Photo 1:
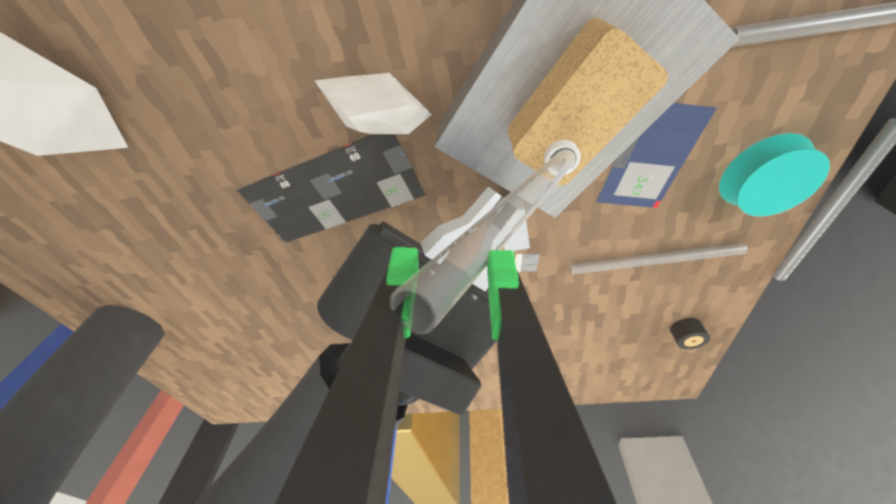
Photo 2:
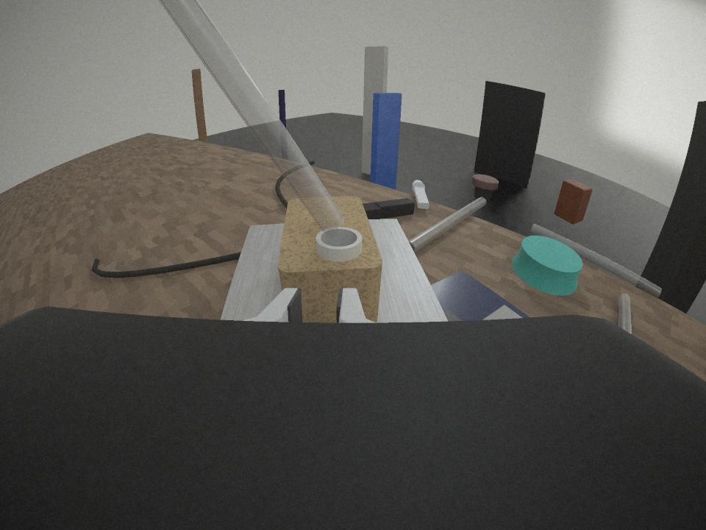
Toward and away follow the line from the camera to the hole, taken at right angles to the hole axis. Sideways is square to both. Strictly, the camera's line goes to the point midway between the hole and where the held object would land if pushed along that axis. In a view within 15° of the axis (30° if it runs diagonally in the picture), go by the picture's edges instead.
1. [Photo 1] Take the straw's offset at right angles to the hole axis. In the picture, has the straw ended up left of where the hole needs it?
No
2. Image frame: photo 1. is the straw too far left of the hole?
no
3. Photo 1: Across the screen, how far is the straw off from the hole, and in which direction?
1 mm to the right
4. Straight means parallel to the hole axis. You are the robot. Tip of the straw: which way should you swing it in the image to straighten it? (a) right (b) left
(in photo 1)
b
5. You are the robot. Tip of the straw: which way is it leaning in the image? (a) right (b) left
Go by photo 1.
a
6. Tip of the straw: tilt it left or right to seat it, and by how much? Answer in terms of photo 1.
Left by 14°
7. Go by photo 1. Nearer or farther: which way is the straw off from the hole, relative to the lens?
Nearer
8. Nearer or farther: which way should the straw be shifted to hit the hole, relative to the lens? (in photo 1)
Farther
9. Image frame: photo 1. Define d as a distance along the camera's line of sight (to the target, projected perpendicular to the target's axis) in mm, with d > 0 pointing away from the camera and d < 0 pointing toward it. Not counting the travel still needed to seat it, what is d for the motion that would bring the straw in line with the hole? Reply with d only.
3
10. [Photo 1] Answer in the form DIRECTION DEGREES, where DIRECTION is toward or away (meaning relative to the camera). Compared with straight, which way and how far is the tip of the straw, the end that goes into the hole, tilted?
away 26
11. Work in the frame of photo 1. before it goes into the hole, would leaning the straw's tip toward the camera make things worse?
no
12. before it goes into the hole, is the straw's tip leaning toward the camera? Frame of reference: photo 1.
no
